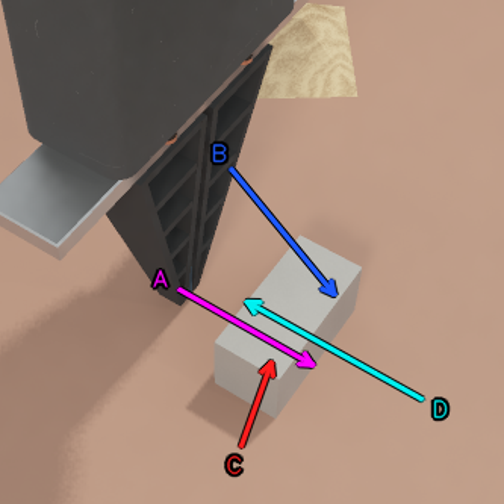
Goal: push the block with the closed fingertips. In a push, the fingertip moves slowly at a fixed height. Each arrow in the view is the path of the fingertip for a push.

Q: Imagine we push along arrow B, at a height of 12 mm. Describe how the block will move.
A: It slides, and turns clockwise by about 40° (seen from above).
